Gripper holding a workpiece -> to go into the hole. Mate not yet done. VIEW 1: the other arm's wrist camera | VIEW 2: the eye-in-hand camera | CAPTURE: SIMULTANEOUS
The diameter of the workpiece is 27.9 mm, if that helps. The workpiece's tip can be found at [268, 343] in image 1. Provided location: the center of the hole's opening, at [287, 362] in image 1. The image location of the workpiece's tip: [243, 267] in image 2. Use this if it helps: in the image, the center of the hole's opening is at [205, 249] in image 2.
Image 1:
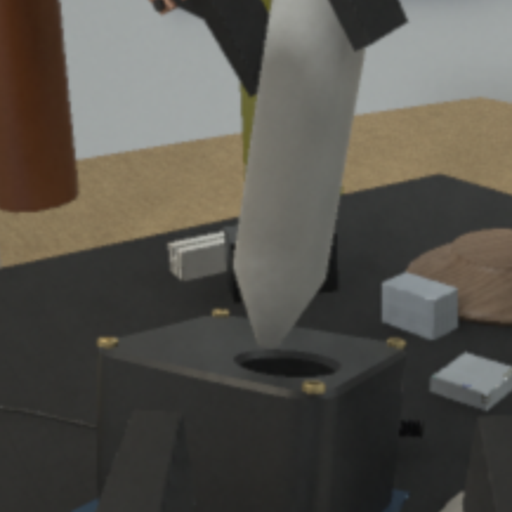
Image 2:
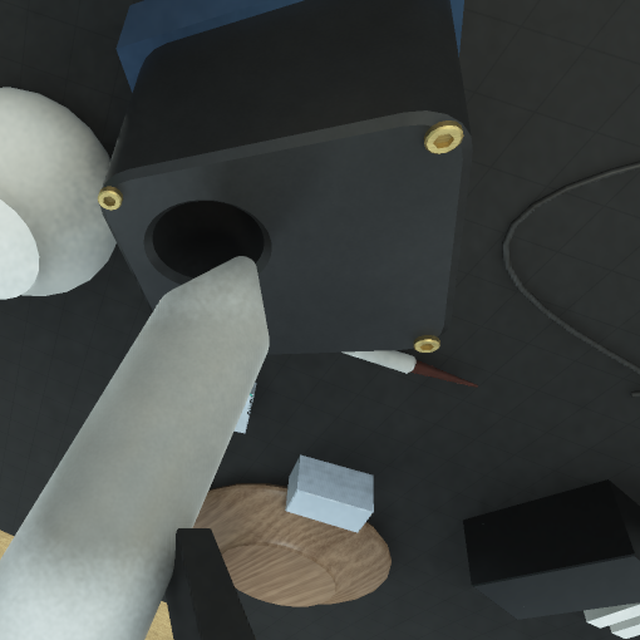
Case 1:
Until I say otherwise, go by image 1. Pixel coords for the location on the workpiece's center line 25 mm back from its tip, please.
[279, 270]
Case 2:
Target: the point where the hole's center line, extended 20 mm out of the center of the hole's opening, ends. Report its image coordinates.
[292, 298]
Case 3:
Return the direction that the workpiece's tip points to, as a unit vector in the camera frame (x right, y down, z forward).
[-0.17, 0.94, 0.29]
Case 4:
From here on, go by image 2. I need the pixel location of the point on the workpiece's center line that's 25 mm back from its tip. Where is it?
[209, 331]
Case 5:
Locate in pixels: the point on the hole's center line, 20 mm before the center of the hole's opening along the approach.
[195, 307]
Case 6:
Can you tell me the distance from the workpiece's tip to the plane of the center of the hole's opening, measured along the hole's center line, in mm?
3.8
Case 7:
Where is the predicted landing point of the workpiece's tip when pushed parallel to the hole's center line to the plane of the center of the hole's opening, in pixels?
[244, 256]
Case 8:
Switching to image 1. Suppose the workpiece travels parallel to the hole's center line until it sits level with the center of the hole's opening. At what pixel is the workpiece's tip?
[267, 354]
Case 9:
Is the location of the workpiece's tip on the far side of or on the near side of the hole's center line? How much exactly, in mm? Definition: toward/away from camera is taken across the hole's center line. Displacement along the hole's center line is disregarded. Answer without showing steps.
8.1 mm to the far side
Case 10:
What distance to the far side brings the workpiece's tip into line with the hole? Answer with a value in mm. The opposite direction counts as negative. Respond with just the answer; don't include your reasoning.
-8.1
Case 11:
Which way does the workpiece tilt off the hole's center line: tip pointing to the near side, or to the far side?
far side
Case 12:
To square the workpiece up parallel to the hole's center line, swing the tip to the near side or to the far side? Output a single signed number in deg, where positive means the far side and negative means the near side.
-15
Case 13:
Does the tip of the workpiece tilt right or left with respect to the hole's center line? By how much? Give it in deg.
5 deg left
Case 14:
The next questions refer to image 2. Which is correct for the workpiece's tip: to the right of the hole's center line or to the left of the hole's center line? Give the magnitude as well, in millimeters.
10.2 mm right
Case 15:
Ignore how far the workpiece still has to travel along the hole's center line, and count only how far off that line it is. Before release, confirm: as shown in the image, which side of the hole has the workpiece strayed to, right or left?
Right
